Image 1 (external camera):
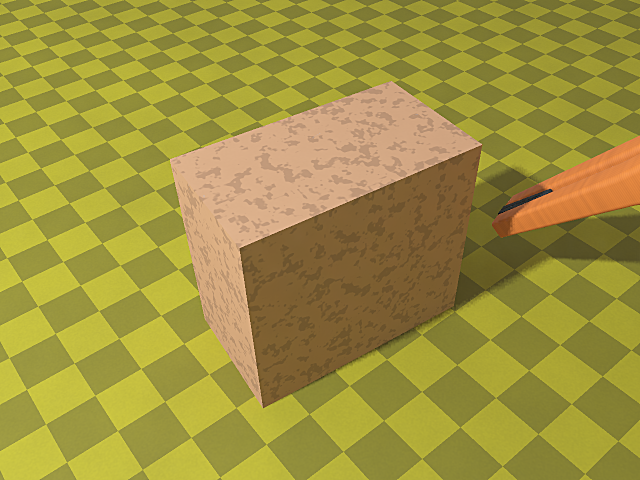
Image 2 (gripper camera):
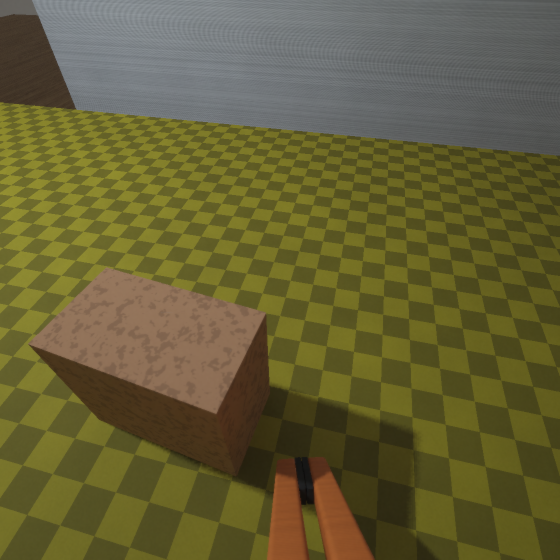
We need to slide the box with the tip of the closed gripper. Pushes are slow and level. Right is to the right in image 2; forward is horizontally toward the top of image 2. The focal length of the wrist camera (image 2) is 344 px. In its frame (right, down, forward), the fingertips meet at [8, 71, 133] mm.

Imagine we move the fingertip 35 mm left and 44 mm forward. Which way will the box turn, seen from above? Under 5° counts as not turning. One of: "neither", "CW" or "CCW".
CCW
